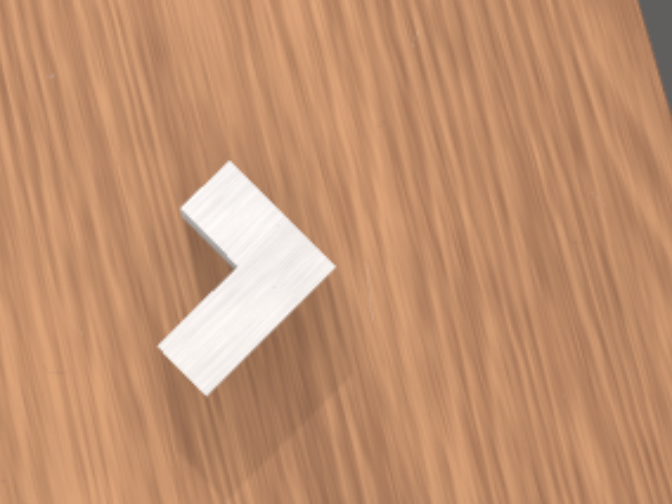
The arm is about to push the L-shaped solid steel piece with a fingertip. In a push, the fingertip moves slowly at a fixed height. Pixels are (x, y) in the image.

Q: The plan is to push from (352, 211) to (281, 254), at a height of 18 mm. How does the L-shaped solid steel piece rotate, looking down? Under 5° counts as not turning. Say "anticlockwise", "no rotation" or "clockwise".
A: no rotation

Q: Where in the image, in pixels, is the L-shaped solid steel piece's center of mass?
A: (241, 279)

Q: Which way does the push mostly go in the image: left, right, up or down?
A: left
